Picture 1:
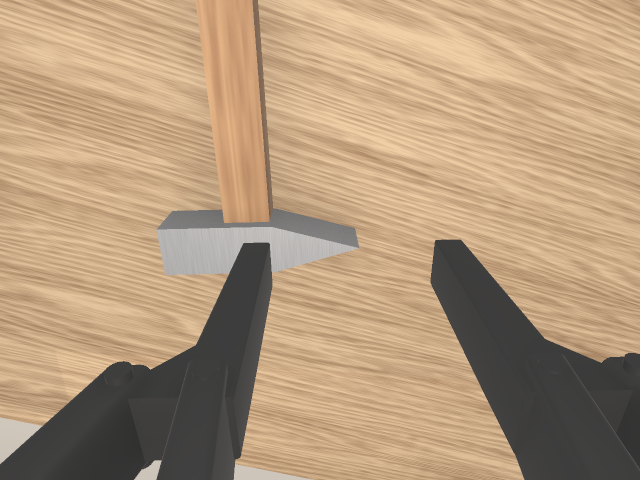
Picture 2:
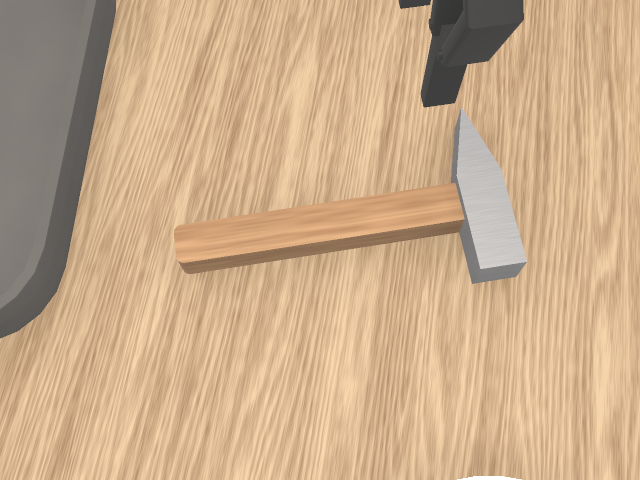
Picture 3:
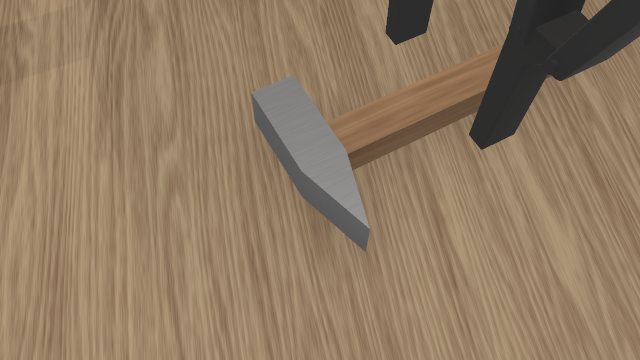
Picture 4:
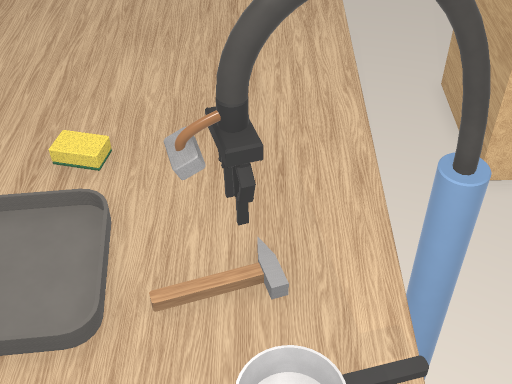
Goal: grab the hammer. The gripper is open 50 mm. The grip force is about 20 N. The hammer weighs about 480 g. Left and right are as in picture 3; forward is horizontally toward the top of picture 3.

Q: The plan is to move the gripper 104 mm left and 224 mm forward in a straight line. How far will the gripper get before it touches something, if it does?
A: All the way
